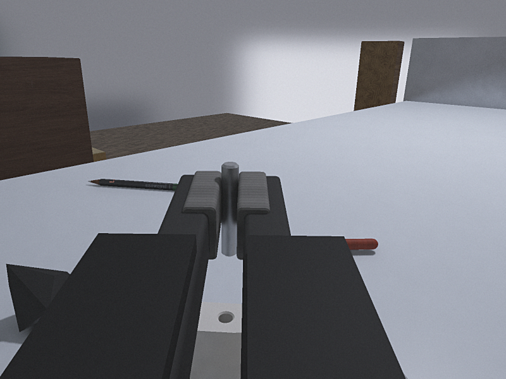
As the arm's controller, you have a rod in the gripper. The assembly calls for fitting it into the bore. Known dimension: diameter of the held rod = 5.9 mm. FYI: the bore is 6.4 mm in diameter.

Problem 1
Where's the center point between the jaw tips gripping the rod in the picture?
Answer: (230, 193)
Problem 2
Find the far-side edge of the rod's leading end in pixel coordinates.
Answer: (229, 250)
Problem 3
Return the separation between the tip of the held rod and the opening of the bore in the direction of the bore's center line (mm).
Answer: 38.5 mm
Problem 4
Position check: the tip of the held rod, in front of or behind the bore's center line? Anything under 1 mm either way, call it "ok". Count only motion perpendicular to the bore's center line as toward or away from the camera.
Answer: In front
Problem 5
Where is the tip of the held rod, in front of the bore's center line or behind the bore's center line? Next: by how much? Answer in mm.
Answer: In front, 12.5 mm
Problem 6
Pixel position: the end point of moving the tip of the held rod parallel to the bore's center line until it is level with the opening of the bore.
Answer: (229, 337)
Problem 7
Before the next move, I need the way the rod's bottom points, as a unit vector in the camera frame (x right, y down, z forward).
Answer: [-0.03, 0.93, 0.37]
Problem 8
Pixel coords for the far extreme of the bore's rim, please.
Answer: (225, 312)
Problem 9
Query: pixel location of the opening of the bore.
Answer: (225, 317)
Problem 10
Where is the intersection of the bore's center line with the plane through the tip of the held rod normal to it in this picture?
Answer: (225, 237)
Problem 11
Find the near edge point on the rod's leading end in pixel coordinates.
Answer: (229, 256)
